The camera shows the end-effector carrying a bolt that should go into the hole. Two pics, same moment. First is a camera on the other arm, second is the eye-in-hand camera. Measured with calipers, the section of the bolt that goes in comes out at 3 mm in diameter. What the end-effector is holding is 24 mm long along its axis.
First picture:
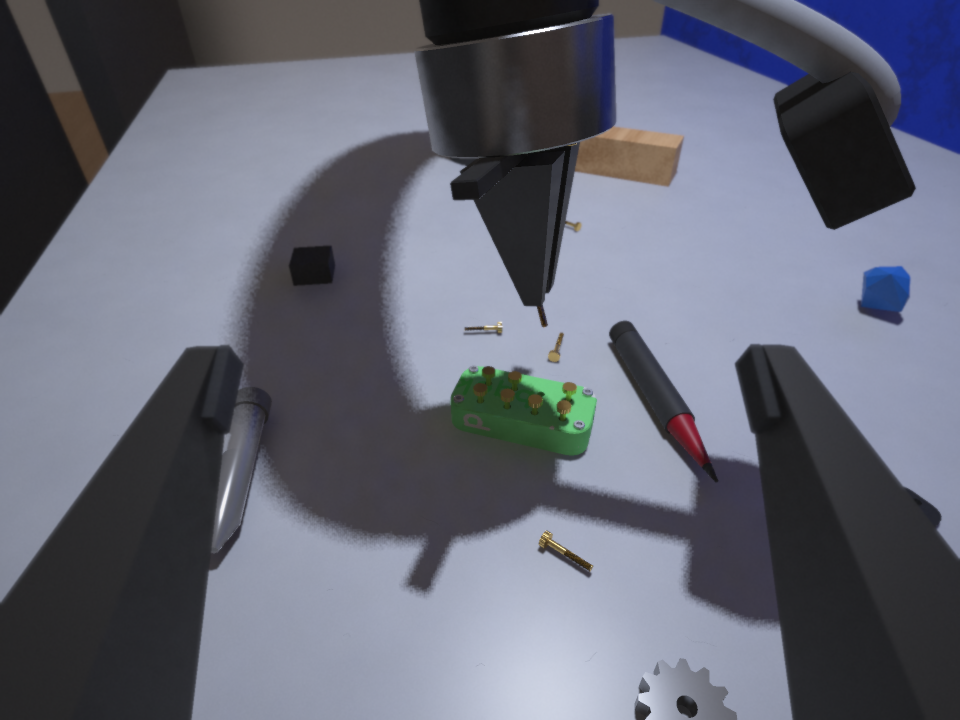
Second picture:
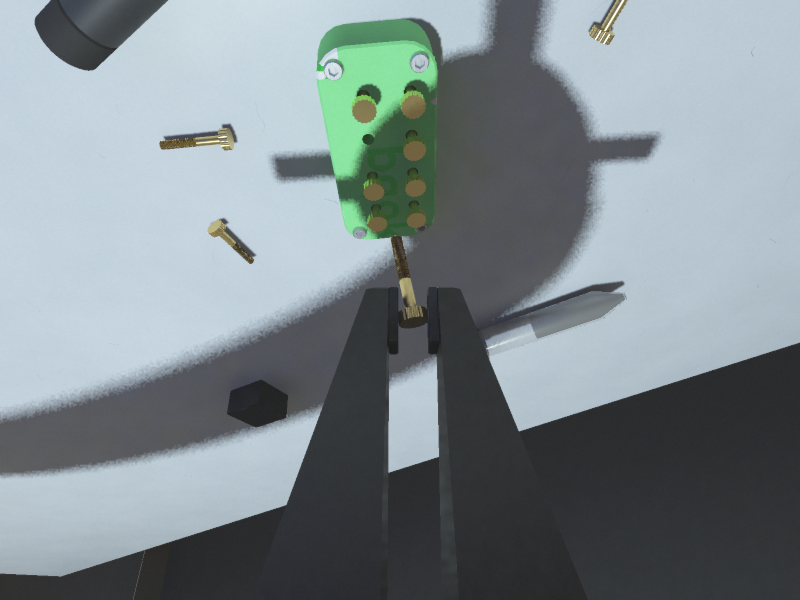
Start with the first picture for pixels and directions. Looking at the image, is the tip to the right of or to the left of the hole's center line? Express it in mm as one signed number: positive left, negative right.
+0.8
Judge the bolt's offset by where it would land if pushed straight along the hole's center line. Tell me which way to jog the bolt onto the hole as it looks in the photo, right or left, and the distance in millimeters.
Right, 0.8 millimeters
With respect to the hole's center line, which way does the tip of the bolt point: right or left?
Right
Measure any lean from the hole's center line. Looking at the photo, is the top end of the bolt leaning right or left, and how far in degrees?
Left, 15°
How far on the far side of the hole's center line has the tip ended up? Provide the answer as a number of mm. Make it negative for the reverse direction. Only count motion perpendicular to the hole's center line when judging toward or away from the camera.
-5.0
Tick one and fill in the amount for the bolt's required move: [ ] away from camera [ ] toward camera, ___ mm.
Away from camera, 5.0 mm
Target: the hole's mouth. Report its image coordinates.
(541, 394)
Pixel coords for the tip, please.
(544, 325)
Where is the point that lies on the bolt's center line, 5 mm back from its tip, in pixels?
(542, 316)
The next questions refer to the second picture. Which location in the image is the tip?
(396, 238)
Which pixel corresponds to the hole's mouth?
(368, 139)
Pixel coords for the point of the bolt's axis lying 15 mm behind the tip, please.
(407, 289)
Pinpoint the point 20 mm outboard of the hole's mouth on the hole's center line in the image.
(371, 176)
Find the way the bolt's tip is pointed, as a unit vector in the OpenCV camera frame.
[-0.18, -0.89, 0.41]
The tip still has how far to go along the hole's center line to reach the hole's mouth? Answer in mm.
47.3 mm
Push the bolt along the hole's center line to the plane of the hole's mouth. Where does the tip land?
(383, 137)
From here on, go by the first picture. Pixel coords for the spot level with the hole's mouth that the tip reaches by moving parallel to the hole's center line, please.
(538, 400)
